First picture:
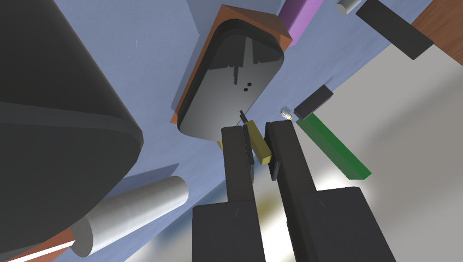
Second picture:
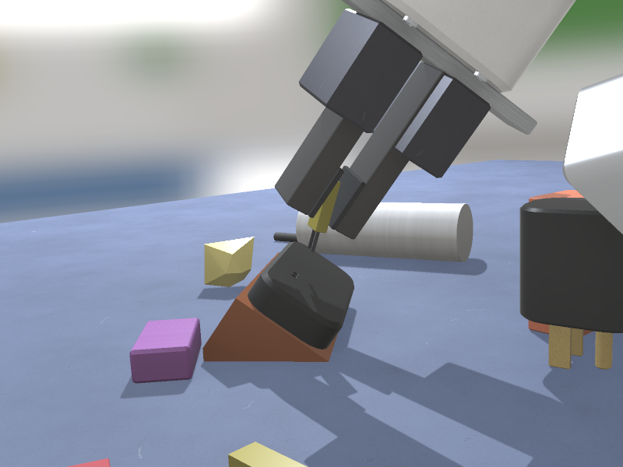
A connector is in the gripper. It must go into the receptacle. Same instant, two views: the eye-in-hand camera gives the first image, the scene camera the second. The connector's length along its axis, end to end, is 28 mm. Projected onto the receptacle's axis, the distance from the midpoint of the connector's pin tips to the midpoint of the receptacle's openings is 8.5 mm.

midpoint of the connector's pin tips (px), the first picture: (240, 113)
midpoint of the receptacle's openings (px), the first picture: (247, 87)
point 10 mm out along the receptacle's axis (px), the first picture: (250, 101)
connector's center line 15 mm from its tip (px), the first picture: (254, 137)
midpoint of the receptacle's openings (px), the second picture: (295, 274)
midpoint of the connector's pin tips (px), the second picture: (310, 249)
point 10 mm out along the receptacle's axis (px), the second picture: (310, 252)
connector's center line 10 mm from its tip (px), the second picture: (318, 224)
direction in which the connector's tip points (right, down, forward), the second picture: [-0.26, 0.94, 0.23]
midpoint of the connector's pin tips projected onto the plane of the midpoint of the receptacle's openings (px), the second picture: (298, 268)
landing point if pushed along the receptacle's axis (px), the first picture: (238, 101)

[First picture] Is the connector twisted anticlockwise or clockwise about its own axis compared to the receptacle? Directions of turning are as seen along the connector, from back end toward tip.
anticlockwise

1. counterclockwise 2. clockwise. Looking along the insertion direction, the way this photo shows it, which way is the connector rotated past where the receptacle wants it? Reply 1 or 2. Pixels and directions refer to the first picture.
1

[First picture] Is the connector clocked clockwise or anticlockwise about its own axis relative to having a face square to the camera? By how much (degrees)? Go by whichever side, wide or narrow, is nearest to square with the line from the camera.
Unclear from this view: somewhere between 23.0° clockwise and 8.0° anticlockwise. A closer look or another angle would help.

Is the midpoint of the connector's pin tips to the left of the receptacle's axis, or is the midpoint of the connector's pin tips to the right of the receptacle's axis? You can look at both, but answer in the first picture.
left

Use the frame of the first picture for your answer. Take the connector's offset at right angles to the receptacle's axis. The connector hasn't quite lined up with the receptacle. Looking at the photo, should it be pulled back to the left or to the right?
It should be pulled back to the right.

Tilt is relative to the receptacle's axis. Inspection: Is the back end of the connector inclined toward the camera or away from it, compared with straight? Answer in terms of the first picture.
The back end is inclined 10.2° away from the camera.

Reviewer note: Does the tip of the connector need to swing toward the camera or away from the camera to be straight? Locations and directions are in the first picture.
The tip needs to swing 10.2° away from the camera.

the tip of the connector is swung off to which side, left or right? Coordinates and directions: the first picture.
left

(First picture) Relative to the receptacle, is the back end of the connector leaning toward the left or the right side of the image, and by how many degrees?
Toward the right side, 14.8 degrees

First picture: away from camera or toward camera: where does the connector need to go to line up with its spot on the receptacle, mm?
toward camera, 8 mm
